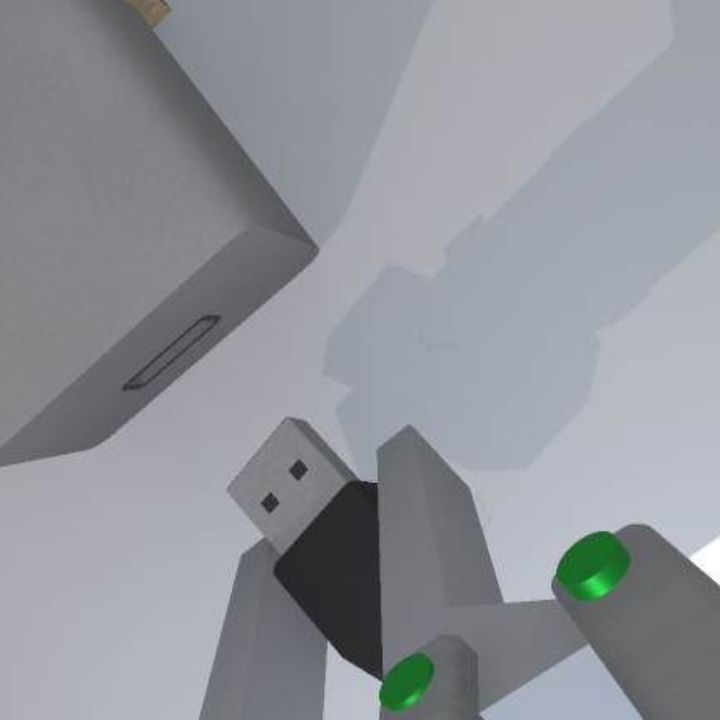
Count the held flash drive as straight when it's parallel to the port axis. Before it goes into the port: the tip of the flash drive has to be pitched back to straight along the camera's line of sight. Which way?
Toward the lens

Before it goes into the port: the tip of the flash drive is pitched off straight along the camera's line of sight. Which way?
Away from the lens

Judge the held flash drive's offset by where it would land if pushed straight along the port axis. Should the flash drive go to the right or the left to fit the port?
It should go to the left.

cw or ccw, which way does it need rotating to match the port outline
cw

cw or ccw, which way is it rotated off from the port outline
ccw

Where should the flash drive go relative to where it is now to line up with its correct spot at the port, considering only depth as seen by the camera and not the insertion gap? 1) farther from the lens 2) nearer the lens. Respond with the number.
1

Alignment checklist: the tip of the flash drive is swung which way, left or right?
left
